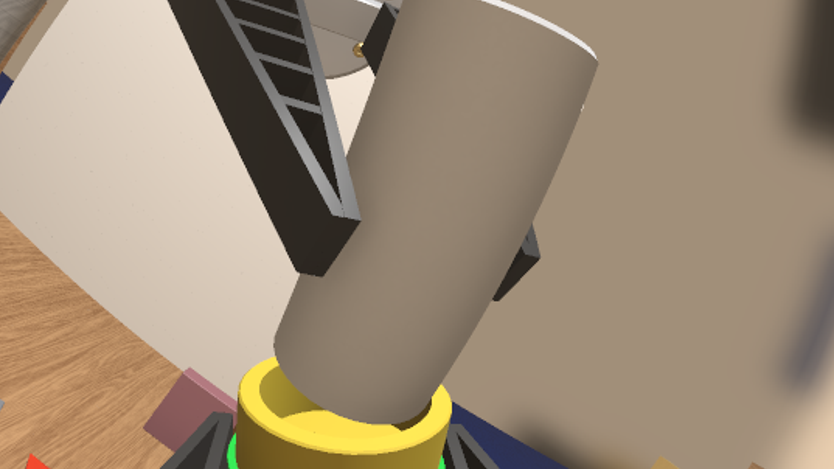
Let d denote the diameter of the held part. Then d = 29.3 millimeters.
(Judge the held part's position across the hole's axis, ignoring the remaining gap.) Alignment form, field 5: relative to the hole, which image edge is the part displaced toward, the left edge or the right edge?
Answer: Right edge

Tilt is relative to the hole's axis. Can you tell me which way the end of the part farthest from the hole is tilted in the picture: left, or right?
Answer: Right

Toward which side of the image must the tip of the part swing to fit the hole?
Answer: Right

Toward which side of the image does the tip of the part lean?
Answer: Left

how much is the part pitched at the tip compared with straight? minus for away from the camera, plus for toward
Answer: -12°

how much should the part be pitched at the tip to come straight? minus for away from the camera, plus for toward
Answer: +12°

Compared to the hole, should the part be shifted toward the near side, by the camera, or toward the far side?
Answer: Toward the near side, 1.1 mm.

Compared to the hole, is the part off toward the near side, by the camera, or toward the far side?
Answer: Toward the far side, 1.1 mm.
